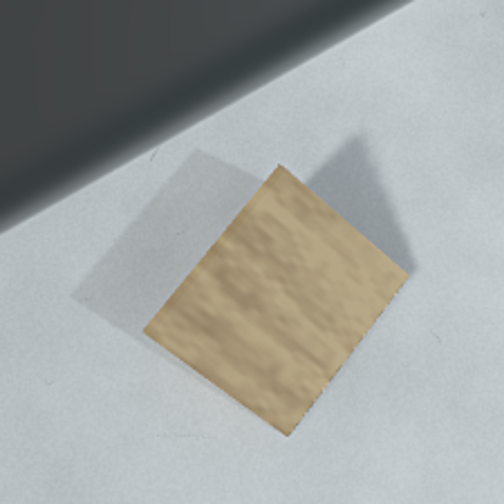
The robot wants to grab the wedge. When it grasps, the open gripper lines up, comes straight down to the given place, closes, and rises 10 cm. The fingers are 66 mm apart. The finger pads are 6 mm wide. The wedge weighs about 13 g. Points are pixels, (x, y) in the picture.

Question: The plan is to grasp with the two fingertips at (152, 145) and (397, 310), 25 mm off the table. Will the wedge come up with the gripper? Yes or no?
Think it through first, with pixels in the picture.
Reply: Way in: clear.
Between the pads: nothing. They close 4 mm short of it.
Answer: No
